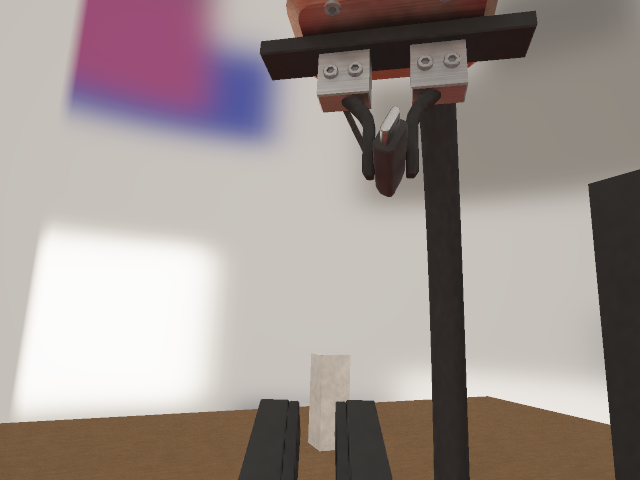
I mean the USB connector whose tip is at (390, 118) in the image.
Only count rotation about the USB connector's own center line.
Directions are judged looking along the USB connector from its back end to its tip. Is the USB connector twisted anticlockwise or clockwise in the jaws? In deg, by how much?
anticlockwise, 27 degrees
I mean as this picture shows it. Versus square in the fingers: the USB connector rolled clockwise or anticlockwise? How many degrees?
clockwise, 27 degrees
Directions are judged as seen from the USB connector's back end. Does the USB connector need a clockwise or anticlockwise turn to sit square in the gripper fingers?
clockwise
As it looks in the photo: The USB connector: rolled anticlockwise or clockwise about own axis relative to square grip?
clockwise
